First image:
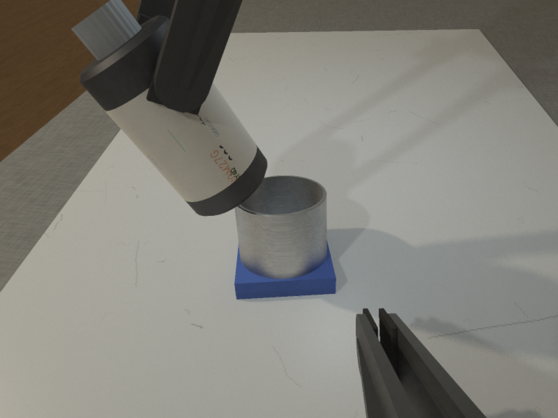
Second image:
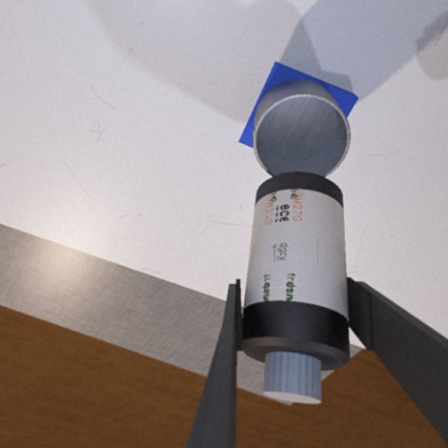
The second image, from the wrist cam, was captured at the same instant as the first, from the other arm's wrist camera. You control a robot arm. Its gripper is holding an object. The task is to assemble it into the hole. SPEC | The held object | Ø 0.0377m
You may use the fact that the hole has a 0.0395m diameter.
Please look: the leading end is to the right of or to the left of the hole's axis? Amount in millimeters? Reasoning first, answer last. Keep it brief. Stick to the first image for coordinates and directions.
Leading end at [232, 187], hole at [280, 193]
Gap along the axis ≈ 8.6 mm
Pushed straight in, it lands at [234, 204]
Its miss has a component of 46.4 px left
Scale that way ≈ 2.24 px/mm
Offset = 46.4 / 2.24 = 20.7 mm
Final answer: Left, 20.7 mm
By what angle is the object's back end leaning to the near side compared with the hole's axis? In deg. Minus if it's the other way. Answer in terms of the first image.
7
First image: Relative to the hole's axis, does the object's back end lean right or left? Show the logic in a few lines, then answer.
Leading end at [232, 187]
50 mm back along its center line: [156, 90]
If it were straight, that would be at [218, 66]
The difference has a component of 63.7 px left
At about 2.71 px/mm, that's 63.7 / 2.71 = 23.5 mm
Its back end leans asin(23.5 / 50) = 28° that way, so its leading end points right
Final answer: Left
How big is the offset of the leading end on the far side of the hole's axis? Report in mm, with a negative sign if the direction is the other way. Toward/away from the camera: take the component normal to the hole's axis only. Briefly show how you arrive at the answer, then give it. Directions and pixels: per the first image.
The first image: leading end at [232, 187], hole at [280, 193]
The second image: leading end at [298, 194], hole at [300, 141]
Let g be the gap along the axis, d the offset away from the first image's camera, and s the offset to the right in the first image
s ≈ -20.7 mm
In the first image it looks 3.9 mm out along the axis: 0.9 g + 0.43 d + 0.03 s = 3.9
In the second image it looks -6.4 mm across the axis (right is positive): -0.8 d + 0.6 s = -6.4
Solving: g = 8.6 mm, d = -7.5 mm
Final answer: -7.5
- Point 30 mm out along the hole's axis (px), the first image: [276, 129]
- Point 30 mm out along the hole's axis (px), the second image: [307, 168]
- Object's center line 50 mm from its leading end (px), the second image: [294, 304]
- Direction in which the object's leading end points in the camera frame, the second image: [0.16, -0.82, 0.56]
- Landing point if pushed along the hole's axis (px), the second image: [297, 186]
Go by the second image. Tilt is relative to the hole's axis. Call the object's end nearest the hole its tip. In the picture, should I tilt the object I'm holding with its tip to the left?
Yes
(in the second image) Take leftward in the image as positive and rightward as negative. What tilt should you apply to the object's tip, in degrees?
10°
